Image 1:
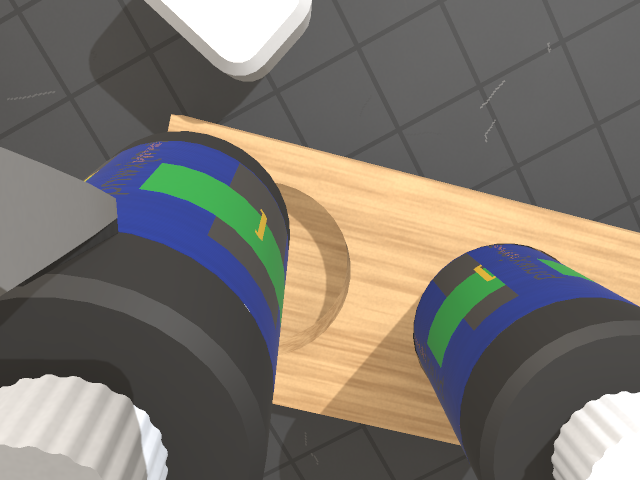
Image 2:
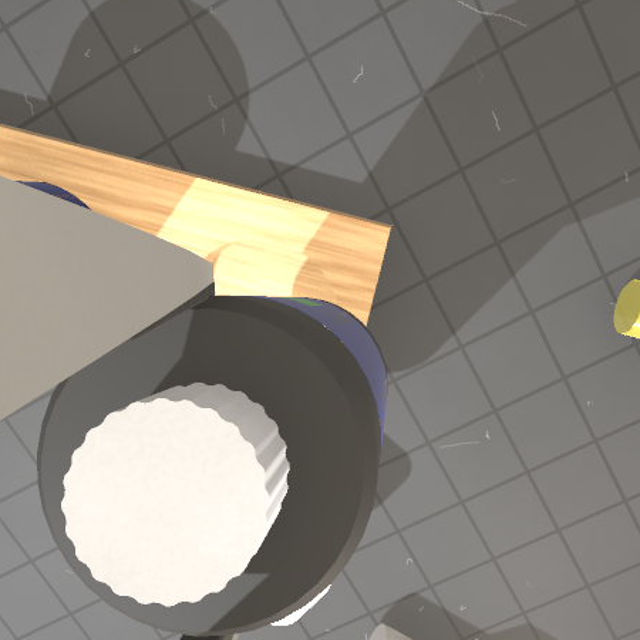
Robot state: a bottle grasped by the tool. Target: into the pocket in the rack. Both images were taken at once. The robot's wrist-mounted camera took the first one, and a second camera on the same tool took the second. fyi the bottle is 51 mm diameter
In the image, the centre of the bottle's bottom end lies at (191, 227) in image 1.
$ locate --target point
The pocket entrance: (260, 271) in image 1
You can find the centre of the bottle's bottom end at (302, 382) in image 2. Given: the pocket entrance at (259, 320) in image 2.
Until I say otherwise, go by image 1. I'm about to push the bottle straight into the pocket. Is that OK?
No. Swing the bottle's back end 11 degrees up in the image, pivoting on its leading end. Move the bottle 16.3 mm right and 15.5 mm down in the image. Then slide it straight in.
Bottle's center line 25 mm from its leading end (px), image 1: (168, 270)
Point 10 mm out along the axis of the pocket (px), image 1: (257, 281)
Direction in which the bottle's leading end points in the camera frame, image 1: [-0.01, -0.39, 0.92]
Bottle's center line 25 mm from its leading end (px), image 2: (284, 398)
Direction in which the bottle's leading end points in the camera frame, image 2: [0.01, 0.00, 1.00]
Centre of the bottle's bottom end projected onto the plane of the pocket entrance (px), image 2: (311, 366)
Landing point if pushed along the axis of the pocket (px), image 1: (200, 218)
